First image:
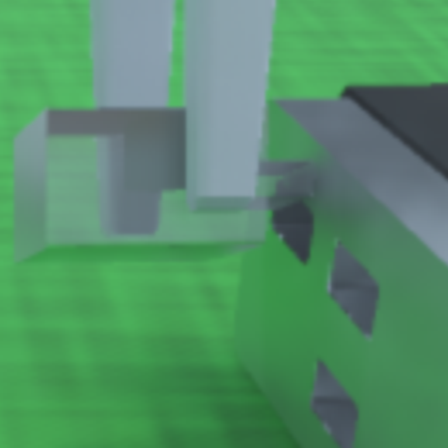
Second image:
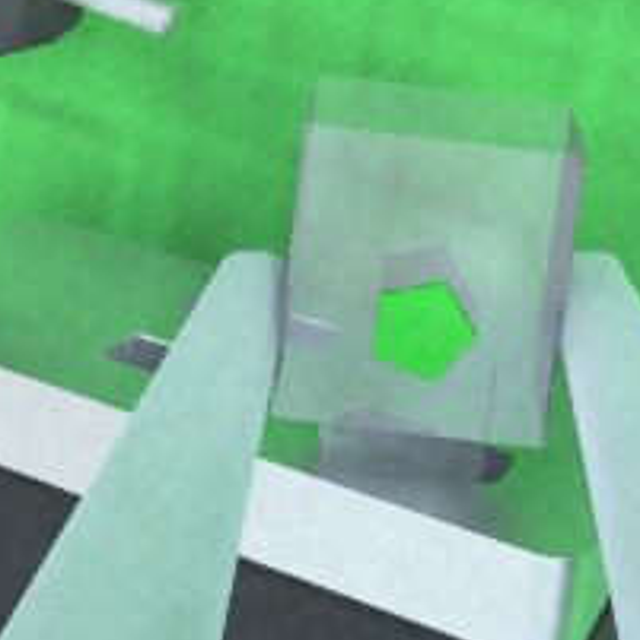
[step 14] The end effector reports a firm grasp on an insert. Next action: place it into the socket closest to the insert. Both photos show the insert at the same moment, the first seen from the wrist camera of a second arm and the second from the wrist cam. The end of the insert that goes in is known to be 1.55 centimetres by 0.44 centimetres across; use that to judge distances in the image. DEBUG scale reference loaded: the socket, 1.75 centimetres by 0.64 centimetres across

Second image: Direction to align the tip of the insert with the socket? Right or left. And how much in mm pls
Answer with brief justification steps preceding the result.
Tip at (399, 461), socket at (419, 442)
Gap along the axis ≈ 0.2 mm
Pushed straight in, it lands at (398, 462)
Its miss has a component of 17.7 px left
Scale that way ≈ 10.6 px/mm
Offset = 17.7 / 10.6 = 1.7 mm
So: 1.7 mm right

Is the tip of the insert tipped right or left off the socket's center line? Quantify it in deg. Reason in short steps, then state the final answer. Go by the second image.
Tip at (399, 461)
30 mm back along its center line: (440, 154)
If it were straight, that would be at (440, 154)
The difference has a component of 0.0 px left
At about 11.15 px/mm, that's 0.0 / 11.15 = 0.0 mm
Its rear end leans asin(0.0 / 30) = 0° that way
So: 0 deg

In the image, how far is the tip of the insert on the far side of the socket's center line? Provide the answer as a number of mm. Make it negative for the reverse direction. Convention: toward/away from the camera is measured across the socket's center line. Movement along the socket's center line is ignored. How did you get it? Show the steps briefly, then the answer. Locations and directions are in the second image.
The second image: tip at (399, 461), socket at (419, 442)
The first image: tip at (296, 185), socket at (291, 221)
Let g be the gap along the axis, d the offset away from the second image's camera, and s the offset to the right in the second image
s ≈ -1.7 mm
In the second image it looks -1.9 mm out along the axis: 0.88 g + 0.47 d = -1.9
In the first image it looks -4.4 mm across the axis (down is positive): 1.0 d + 0.04 s = -4.4
Solving: g = 0.2 mm, d = -4.3 mm
So: -4.3

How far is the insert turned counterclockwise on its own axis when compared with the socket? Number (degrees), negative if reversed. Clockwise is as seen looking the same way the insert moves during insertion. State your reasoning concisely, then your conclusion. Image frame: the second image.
Across its tip, its midline runs from (320, 452) to (477, 470)
Matched to the socket, that would run from (328, 437) to (472, 485)
So it's rolled about 23° counterclockwise
So: 23

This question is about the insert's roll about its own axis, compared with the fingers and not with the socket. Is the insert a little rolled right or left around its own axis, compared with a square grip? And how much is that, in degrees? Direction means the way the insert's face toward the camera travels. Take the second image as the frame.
0 deg
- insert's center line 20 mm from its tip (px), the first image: (138, 188)
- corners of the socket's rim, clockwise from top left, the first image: (277, 177), (314, 217), (307, 267), (270, 225)
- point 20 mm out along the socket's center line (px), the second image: (446, 246)
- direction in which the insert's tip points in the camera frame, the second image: [-0.13, 0.98, 0.17]
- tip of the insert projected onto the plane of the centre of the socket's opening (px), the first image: (297, 185)
